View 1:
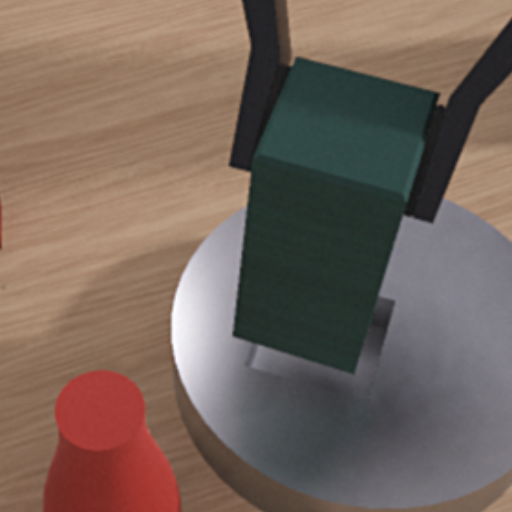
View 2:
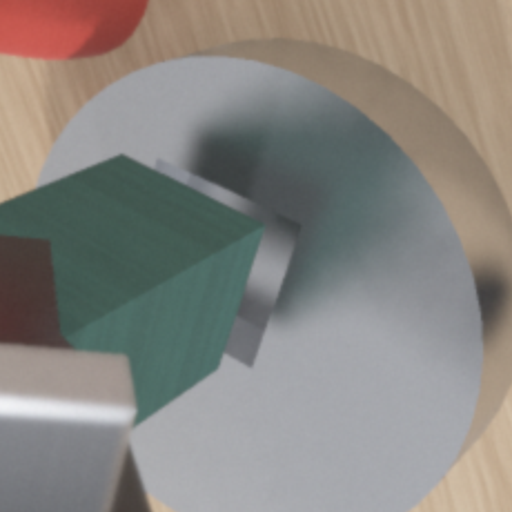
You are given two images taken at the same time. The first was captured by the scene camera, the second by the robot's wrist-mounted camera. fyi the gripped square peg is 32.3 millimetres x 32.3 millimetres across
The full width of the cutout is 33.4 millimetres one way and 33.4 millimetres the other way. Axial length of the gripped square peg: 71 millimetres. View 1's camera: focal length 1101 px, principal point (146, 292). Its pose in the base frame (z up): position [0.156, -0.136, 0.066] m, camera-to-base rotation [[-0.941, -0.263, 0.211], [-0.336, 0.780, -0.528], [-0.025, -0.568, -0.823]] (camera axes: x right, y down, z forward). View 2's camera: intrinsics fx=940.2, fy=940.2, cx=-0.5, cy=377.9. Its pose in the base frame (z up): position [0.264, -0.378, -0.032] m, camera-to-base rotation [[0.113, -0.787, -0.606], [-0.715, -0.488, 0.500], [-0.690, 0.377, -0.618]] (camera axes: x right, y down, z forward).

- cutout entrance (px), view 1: (321, 332)
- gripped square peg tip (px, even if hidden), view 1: (309, 308)
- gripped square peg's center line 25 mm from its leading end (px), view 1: (321, 252)
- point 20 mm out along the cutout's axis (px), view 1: (329, 290)
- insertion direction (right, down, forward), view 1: [0.03, 0.57, 0.82]
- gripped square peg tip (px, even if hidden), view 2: (174, 260)
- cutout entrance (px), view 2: (204, 264)
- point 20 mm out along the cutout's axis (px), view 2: (146, 295)
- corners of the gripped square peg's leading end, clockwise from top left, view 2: (129, 159), (261, 225), (218, 358), (102, 289)
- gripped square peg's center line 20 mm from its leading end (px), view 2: (110, 295)
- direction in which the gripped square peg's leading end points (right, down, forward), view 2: [0.69, -0.39, 0.60]
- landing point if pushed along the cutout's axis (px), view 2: (206, 243)
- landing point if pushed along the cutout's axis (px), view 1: (305, 331)
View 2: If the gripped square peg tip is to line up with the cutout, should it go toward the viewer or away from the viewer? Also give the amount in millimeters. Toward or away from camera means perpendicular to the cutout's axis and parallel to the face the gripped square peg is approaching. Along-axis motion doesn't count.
3 mm away
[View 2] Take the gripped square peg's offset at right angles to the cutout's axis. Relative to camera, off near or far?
Near
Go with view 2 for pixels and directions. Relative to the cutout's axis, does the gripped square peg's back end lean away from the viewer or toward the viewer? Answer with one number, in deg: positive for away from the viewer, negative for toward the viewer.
1
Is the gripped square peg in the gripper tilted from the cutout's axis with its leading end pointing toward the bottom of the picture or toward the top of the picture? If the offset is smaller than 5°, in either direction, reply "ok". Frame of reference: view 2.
ok
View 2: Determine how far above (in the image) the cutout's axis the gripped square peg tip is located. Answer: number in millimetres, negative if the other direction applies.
3
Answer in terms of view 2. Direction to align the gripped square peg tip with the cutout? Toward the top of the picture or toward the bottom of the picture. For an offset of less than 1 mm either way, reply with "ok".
down
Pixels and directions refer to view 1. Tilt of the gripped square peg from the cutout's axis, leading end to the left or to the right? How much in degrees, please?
1° left
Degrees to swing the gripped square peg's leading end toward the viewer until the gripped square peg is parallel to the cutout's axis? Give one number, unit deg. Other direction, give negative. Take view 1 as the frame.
0
